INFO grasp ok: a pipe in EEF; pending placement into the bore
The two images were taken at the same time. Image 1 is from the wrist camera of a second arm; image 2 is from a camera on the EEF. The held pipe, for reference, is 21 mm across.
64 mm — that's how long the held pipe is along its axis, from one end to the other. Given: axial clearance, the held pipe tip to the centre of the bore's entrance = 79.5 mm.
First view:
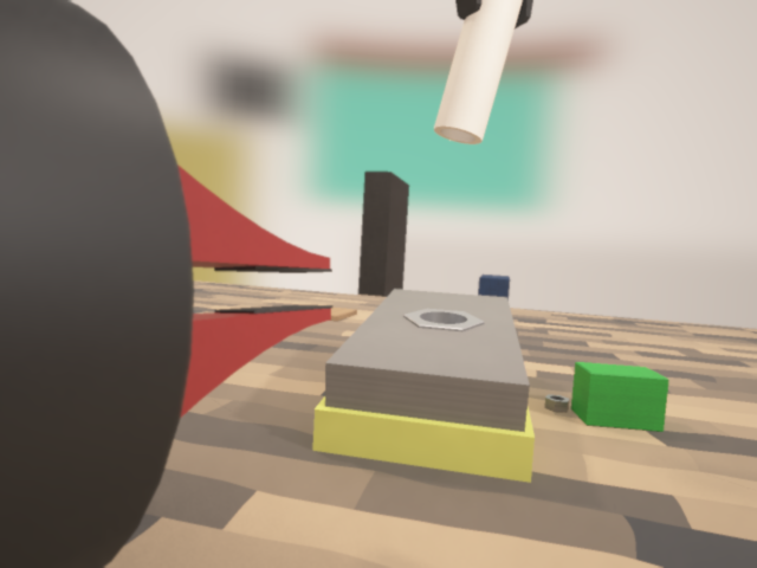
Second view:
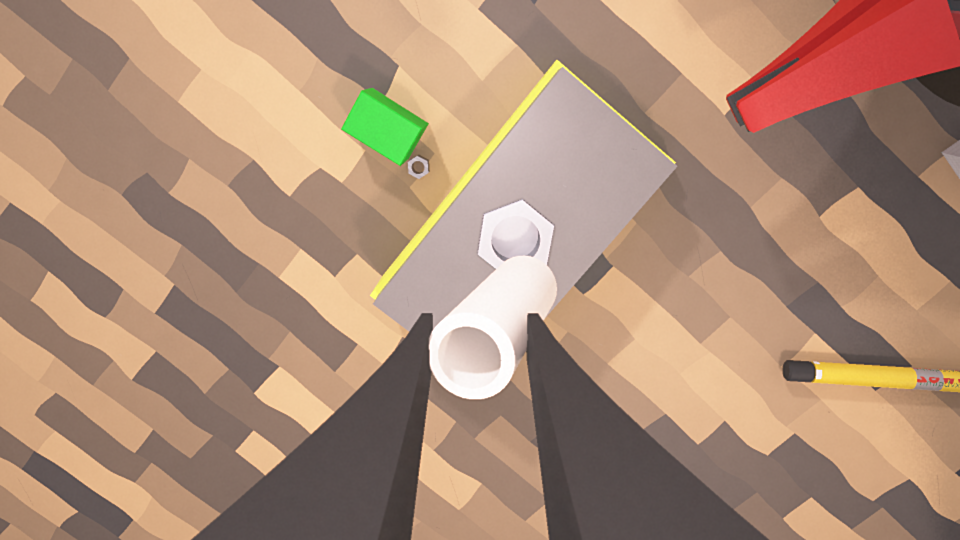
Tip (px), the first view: [457, 135]
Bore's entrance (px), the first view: [443, 317]
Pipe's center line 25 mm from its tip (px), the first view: [474, 77]
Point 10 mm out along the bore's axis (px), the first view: [444, 296]
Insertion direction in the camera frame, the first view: [-0.04, 0.98, 0.19]
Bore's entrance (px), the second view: [515, 240]
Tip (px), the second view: [524, 287]
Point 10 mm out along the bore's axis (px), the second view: [517, 244]
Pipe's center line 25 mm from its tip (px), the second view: [507, 309]
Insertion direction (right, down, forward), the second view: [0.00, -0.23, 0.97]
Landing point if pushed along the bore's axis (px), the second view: [512, 240]
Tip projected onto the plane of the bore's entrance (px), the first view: [446, 317]
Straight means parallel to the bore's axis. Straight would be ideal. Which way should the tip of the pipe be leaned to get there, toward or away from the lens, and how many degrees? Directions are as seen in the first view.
Away from the lens, 9°
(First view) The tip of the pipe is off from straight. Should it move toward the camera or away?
away
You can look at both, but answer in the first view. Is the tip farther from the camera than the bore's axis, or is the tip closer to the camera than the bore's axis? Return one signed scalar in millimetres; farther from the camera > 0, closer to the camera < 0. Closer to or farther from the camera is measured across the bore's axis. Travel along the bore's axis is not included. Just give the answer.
0.9
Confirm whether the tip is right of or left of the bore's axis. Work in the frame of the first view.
Right
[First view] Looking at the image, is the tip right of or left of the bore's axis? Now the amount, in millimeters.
1.2 mm right
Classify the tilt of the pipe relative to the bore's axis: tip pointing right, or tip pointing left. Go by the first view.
Left
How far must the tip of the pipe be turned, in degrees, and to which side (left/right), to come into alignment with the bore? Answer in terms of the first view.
12 degrees, right
